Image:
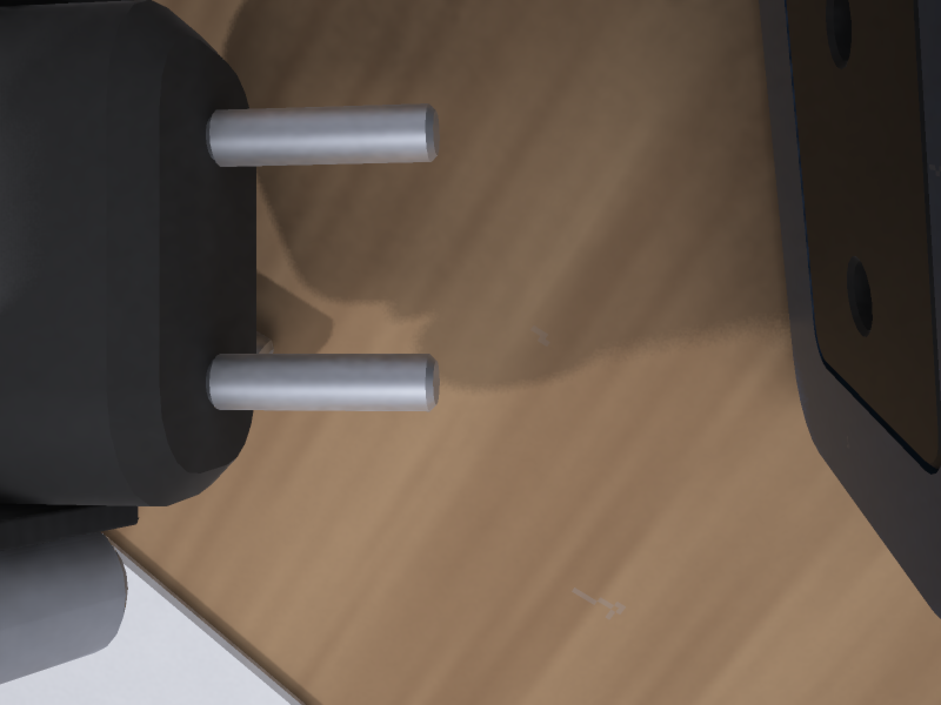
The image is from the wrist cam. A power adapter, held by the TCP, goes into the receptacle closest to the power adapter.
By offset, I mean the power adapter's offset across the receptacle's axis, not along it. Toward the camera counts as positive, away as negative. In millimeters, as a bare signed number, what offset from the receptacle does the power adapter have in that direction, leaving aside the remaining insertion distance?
-1.4

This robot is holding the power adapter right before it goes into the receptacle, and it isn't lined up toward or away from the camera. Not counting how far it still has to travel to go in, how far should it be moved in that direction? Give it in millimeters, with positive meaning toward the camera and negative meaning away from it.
+1.4 mm

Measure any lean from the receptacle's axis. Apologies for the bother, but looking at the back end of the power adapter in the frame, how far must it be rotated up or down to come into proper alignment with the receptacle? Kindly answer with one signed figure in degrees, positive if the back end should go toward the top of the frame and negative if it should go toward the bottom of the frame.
-9°

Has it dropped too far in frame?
Yes

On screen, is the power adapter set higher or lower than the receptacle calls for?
lower

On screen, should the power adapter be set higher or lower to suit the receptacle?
higher
